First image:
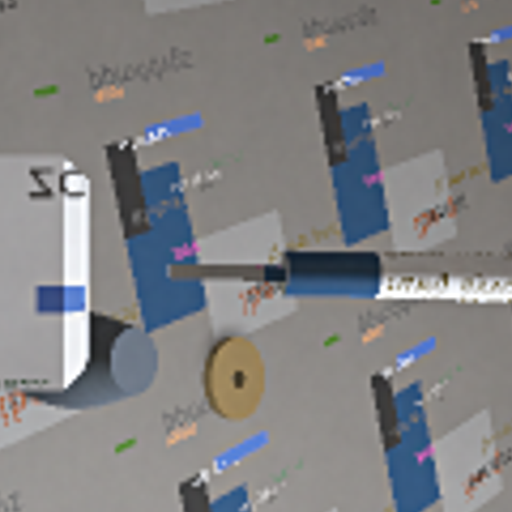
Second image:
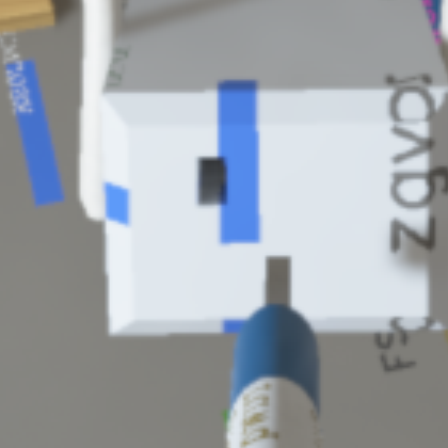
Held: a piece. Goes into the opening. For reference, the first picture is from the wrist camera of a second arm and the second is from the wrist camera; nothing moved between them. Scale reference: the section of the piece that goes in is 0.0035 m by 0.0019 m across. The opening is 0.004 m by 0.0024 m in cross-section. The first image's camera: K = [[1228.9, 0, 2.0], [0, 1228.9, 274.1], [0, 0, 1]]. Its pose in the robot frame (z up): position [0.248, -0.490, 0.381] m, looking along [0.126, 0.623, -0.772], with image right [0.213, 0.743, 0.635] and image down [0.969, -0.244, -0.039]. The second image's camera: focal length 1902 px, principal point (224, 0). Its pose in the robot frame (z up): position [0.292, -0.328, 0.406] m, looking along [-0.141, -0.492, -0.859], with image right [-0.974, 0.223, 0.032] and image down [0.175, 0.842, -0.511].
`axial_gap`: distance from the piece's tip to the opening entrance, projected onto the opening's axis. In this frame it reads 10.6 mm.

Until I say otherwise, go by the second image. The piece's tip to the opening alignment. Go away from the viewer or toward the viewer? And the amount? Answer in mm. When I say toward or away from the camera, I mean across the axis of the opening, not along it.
Toward, 3.6 mm
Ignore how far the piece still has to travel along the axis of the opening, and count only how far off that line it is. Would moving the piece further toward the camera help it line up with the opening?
Yes
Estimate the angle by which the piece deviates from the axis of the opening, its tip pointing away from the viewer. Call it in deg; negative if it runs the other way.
-1
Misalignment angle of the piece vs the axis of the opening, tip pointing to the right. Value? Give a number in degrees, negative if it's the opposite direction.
+1
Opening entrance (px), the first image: (83, 314)
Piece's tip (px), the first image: (169, 271)
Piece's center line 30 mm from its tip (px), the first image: (415, 275)
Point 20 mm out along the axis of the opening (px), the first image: (248, 314)
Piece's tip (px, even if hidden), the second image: (278, 276)
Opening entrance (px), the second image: (211, 181)
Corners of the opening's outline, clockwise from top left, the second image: (196, 157), (226, 157), (227, 205), (197, 205)
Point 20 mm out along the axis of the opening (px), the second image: (204, 276)
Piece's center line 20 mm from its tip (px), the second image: (275, 398)
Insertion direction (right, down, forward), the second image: [0.02, -0.24, 0.97]
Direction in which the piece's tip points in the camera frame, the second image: [0.04, -0.25, 0.97]
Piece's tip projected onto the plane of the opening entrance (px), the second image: (277, 226)
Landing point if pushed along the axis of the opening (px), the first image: (84, 271)
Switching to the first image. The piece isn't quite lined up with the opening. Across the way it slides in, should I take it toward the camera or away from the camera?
toward
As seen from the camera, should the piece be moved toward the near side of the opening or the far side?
near
